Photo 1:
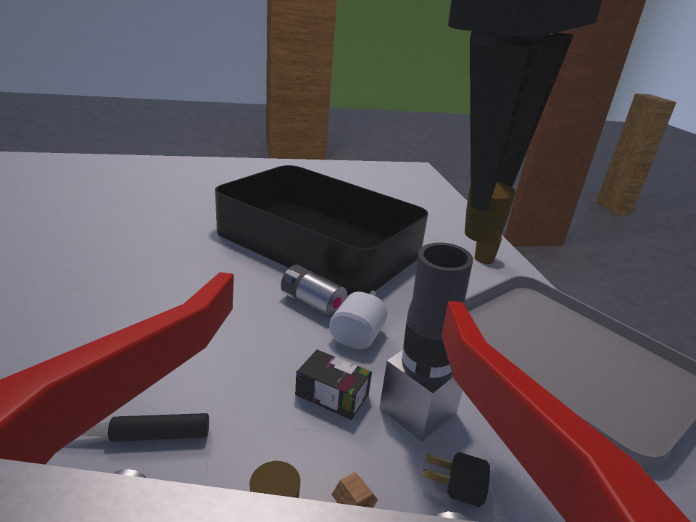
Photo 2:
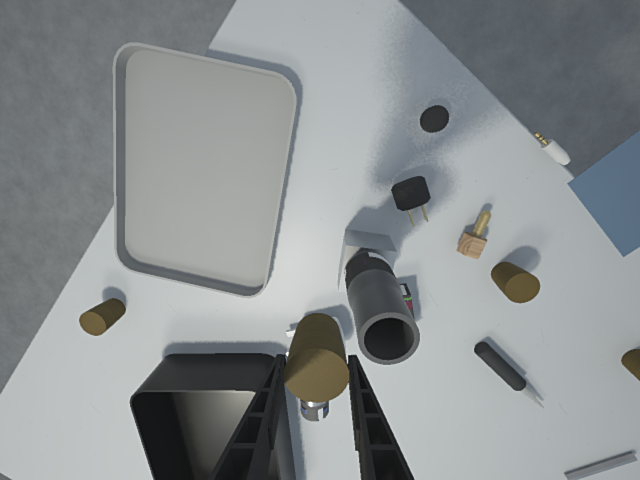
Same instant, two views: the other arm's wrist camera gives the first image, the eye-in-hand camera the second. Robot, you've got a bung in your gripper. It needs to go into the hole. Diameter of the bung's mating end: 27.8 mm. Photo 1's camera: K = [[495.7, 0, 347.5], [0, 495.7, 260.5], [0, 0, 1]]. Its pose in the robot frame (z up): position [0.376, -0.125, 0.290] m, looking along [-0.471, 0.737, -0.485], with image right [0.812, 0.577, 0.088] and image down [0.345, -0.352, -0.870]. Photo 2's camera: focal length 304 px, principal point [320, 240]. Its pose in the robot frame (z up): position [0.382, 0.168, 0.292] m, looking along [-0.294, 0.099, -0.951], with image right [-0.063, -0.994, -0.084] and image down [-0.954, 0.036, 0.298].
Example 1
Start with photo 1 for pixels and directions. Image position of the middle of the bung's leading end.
[482, 234]

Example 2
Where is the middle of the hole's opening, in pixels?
[445, 255]

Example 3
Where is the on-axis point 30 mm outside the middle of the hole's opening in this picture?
[452, 214]

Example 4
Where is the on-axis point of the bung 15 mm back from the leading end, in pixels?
[486, 215]

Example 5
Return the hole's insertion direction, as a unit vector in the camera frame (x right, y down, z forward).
[-0.04, 0.85, 0.53]

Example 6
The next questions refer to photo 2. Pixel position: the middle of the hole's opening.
[388, 339]

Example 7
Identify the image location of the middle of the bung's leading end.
[317, 332]

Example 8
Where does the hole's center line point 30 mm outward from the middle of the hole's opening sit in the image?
[401, 378]

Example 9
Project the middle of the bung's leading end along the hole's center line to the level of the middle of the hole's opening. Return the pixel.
[317, 330]

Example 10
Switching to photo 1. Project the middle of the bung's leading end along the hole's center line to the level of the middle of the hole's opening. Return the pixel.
[481, 236]

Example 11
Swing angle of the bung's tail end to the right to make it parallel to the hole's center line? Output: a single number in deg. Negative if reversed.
-1

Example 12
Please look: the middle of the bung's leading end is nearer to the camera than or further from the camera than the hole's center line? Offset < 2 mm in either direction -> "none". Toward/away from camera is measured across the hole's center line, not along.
further
